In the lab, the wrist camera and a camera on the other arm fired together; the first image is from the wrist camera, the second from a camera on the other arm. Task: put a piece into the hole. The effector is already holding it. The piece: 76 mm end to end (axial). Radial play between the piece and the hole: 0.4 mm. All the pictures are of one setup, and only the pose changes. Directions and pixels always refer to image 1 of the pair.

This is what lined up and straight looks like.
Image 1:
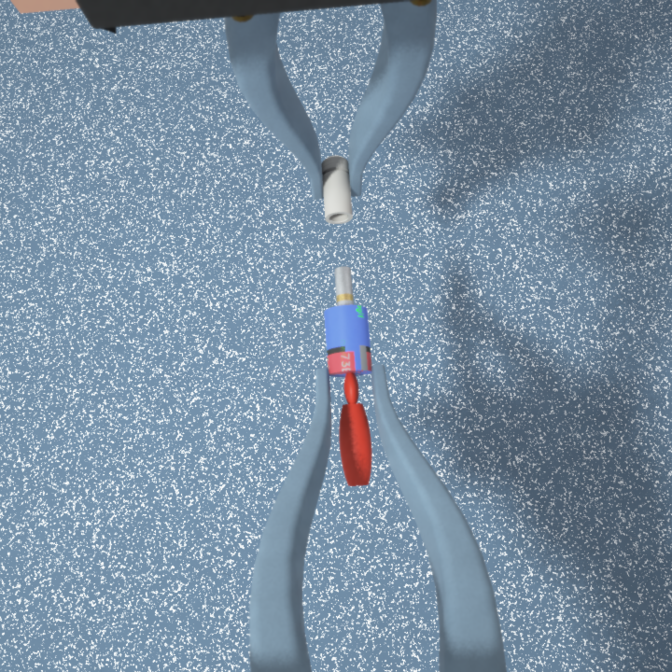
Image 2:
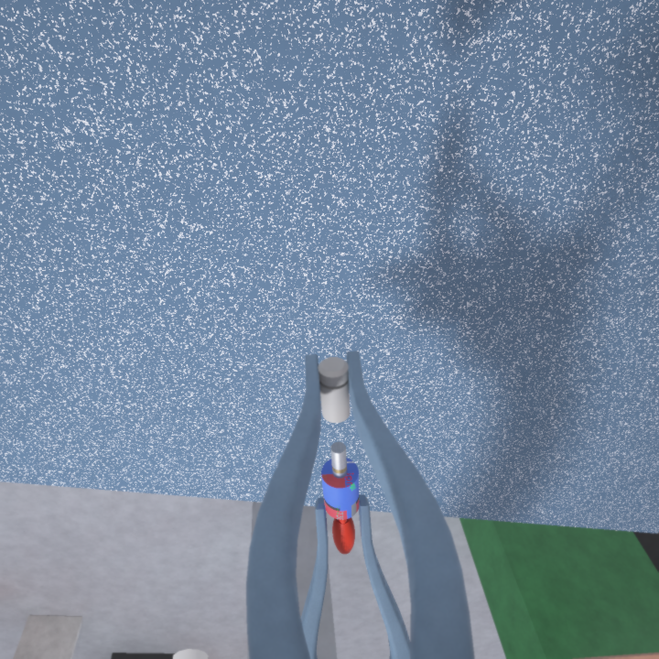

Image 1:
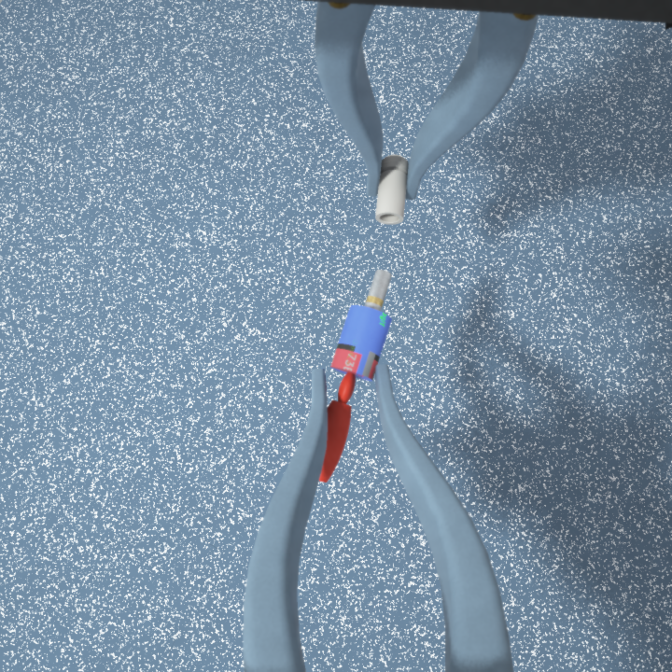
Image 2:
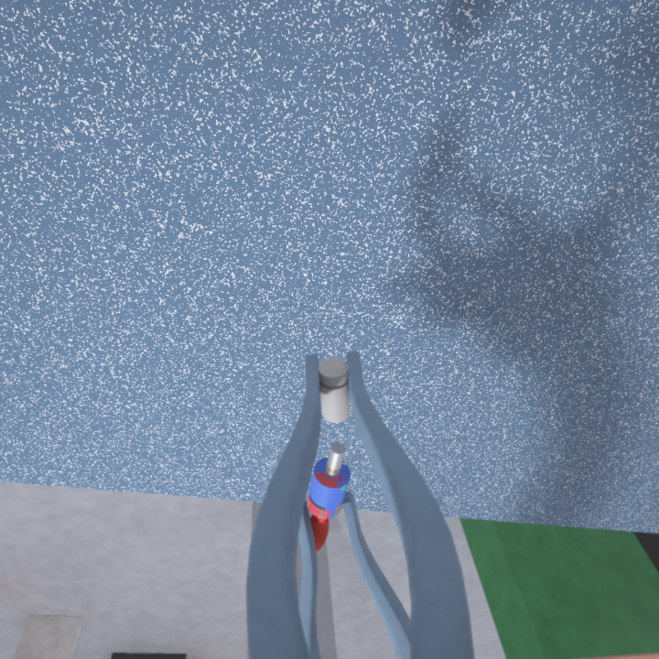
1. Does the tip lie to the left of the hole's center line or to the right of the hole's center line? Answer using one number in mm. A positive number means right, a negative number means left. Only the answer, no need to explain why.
0.0

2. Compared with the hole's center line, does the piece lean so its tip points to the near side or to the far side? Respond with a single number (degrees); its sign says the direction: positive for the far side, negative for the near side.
0

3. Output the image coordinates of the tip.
(384, 272)

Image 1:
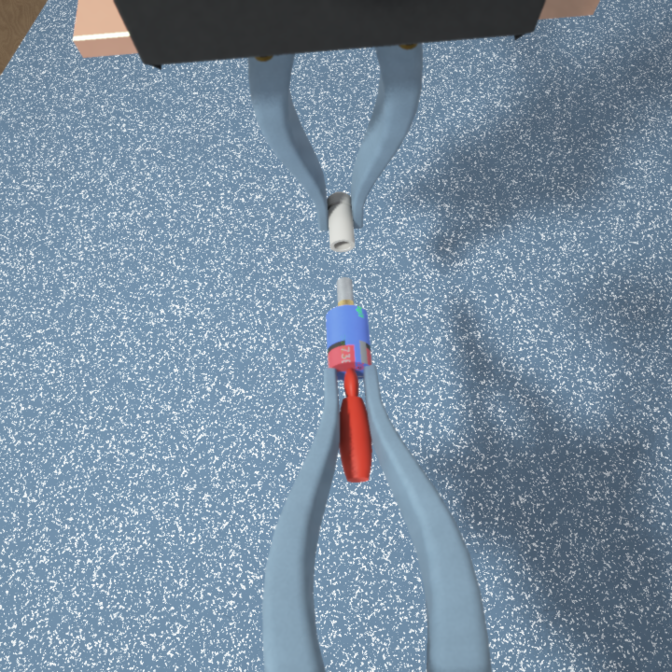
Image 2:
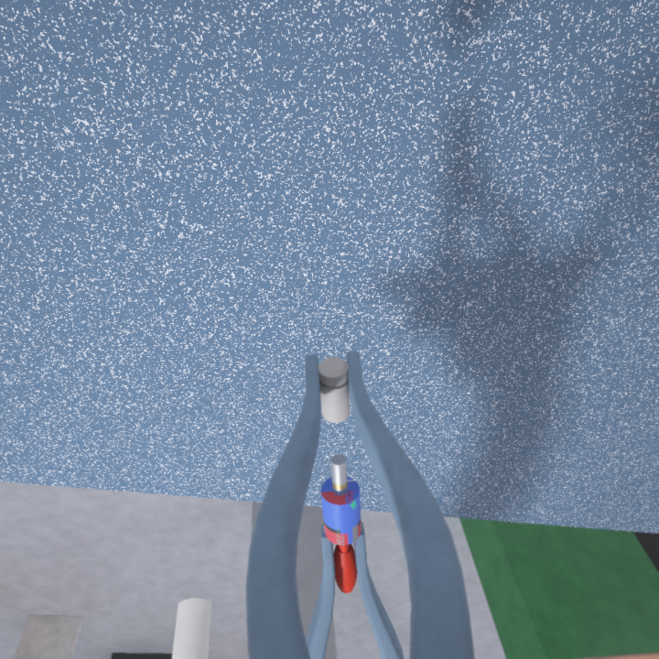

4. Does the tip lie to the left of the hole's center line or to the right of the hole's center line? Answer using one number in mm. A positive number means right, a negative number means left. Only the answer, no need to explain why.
-0.3

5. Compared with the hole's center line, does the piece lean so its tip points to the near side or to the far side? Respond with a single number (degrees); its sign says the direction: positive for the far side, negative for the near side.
10

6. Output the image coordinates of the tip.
(344, 281)

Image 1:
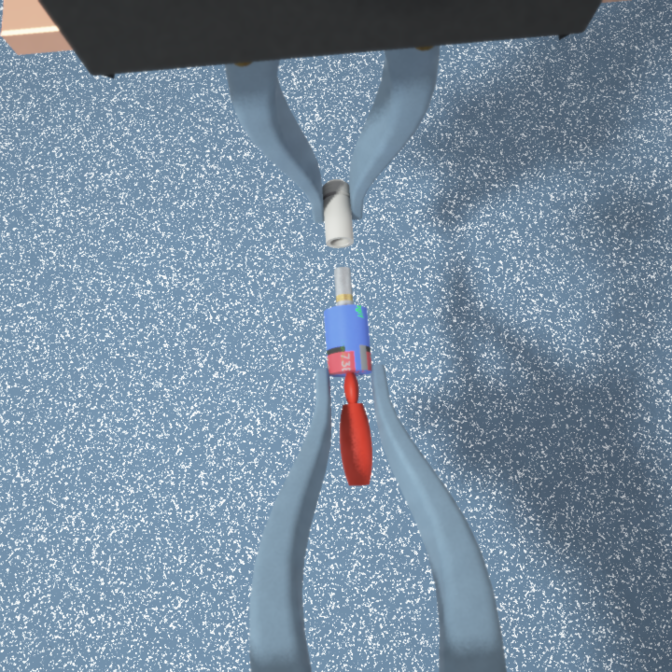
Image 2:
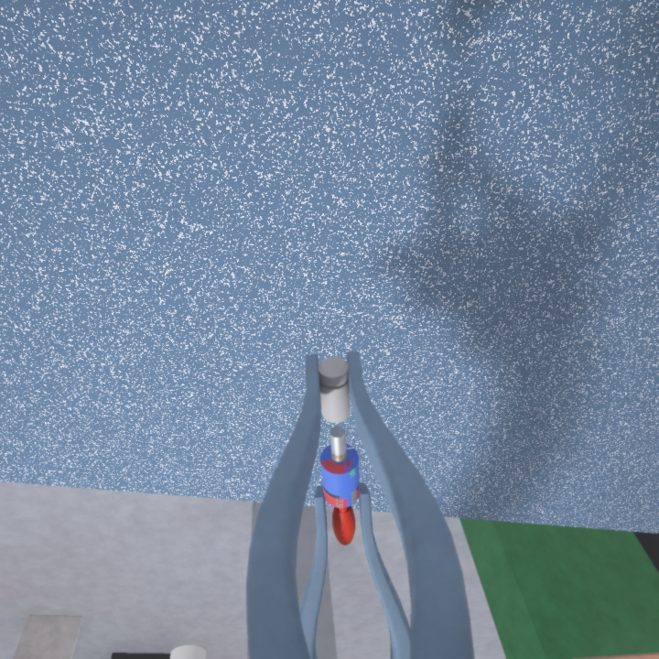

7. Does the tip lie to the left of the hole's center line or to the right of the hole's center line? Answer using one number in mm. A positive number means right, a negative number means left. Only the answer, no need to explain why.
0.1

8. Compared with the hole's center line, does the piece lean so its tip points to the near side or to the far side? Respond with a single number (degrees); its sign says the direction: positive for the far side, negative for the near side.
0

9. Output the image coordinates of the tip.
(342, 269)

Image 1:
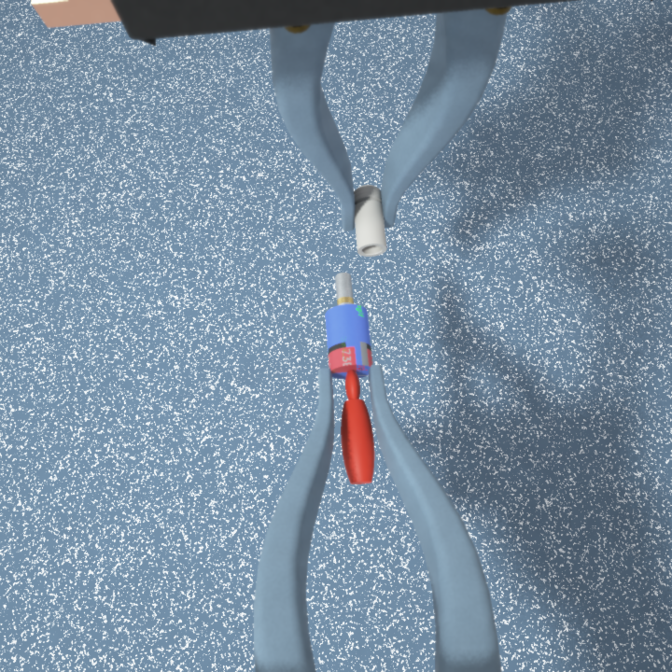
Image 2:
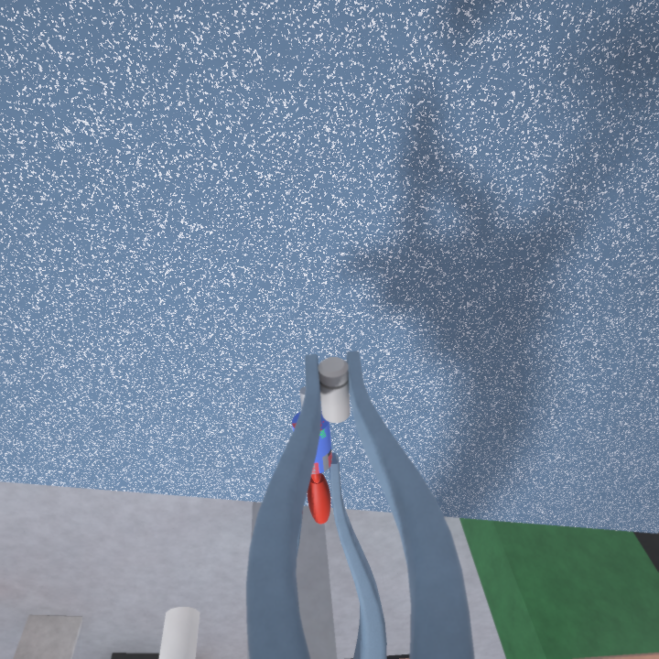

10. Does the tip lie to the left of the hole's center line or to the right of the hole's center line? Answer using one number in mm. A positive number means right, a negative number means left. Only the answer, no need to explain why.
-11.4

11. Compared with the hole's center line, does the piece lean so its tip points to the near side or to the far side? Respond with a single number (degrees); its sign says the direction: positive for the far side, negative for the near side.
7

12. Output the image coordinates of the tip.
(343, 276)
